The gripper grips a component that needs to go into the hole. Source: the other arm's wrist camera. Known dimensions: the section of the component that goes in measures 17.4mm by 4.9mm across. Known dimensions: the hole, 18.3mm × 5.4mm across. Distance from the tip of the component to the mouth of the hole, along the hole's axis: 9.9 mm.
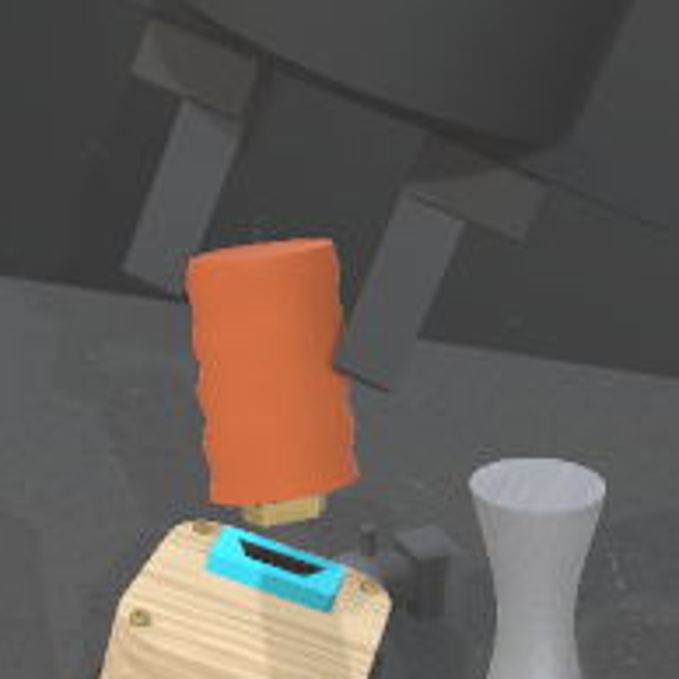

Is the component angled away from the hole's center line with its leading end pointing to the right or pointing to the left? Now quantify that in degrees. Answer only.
21 deg right

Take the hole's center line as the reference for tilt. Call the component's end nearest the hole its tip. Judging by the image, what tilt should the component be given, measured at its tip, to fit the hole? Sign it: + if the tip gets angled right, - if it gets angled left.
-21°

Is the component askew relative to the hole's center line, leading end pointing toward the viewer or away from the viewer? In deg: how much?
5 deg toward

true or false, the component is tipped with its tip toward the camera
true

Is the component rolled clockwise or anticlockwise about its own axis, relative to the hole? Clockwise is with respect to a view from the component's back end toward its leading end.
Anticlockwise

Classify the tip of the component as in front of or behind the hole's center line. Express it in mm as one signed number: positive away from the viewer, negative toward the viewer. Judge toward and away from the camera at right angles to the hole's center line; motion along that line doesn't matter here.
-0.4

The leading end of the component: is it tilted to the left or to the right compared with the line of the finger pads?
Right

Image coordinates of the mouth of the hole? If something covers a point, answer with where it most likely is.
(279, 560)

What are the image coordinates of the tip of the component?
(288, 517)

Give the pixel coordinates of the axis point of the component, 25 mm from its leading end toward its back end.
(276, 399)

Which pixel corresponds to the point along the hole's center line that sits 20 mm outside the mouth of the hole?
(303, 474)

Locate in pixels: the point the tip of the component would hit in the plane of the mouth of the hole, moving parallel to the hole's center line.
(276, 560)

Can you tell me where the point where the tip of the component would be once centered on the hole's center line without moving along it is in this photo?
(290, 517)
